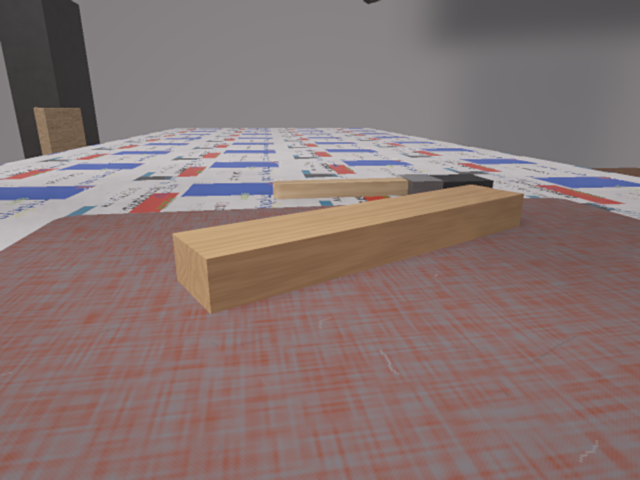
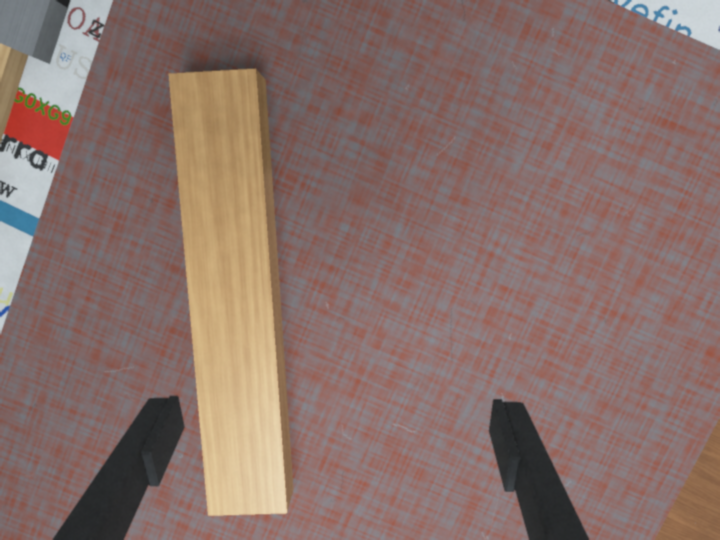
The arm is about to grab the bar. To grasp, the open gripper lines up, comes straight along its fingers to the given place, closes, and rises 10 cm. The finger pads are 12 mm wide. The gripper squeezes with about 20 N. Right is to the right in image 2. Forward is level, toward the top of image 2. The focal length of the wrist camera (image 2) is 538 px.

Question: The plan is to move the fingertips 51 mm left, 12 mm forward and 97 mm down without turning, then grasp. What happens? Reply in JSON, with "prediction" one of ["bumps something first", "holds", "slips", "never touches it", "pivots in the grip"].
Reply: {"prediction": "holds"}
